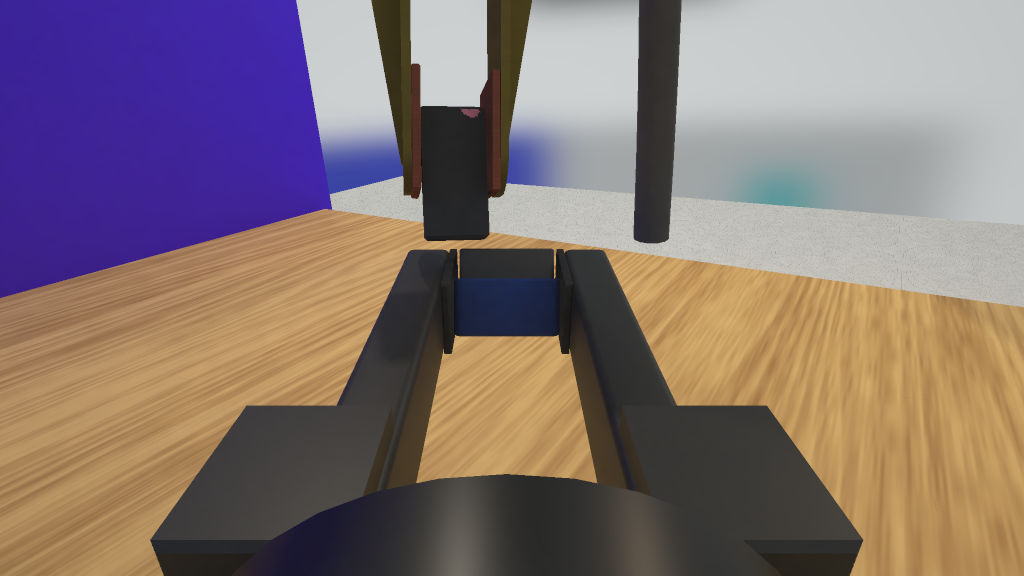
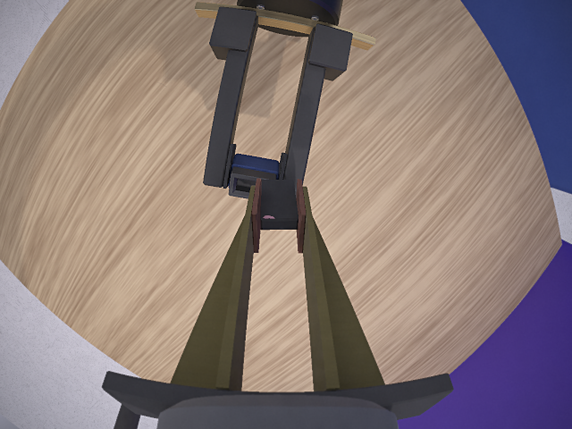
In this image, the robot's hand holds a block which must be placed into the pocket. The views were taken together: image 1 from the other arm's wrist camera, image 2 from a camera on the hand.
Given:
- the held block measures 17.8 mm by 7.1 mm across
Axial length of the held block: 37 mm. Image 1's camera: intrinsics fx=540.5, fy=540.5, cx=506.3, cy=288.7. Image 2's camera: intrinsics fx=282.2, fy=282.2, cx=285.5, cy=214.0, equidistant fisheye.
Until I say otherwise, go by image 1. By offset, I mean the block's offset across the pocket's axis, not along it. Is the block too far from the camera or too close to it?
Too close to the camera, by 7.1 mm.
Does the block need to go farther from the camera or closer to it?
Farther from the camera, by 7.1 mm.
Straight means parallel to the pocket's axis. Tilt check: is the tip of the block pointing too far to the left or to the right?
right
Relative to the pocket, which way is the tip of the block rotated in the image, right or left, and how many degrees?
Right, 2 degrees
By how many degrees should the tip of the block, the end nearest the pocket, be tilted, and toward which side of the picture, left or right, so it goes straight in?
2° to the left
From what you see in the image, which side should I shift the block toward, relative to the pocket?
The right
